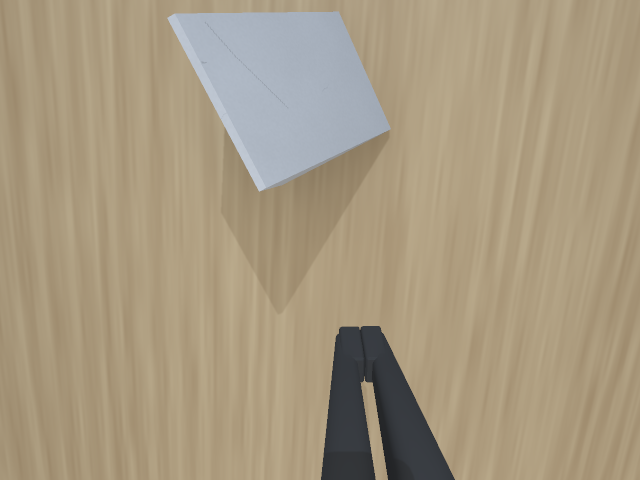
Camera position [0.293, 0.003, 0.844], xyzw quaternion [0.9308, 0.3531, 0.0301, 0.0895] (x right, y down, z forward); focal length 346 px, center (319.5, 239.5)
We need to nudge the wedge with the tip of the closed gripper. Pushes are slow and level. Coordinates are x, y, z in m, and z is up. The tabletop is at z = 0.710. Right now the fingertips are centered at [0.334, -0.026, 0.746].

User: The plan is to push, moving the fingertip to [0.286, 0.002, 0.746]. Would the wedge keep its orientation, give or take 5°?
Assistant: Yes

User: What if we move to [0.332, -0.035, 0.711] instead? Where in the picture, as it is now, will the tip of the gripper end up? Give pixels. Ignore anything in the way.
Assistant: [333, 308]

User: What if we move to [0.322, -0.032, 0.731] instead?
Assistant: [318, 306]

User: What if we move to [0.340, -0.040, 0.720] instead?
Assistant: [339, 340]

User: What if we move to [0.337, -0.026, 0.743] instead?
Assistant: [366, 340]

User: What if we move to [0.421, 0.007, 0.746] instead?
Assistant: [631, 433]
